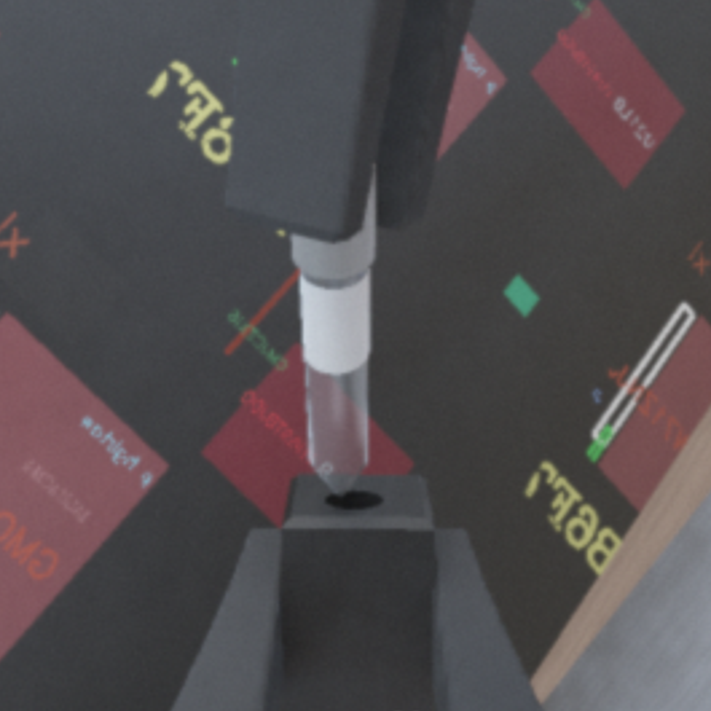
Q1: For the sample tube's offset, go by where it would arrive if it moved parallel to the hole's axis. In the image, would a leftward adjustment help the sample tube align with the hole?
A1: No
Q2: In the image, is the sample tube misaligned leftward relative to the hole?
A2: Yes
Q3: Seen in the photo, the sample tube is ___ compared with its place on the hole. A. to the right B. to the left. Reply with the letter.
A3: B
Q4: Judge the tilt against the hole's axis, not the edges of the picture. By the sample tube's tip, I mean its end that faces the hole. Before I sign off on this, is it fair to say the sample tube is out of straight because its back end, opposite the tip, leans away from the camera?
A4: No
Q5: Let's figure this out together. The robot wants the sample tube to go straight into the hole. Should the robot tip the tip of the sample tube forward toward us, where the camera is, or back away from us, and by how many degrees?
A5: Forward toward us, 32 degrees.
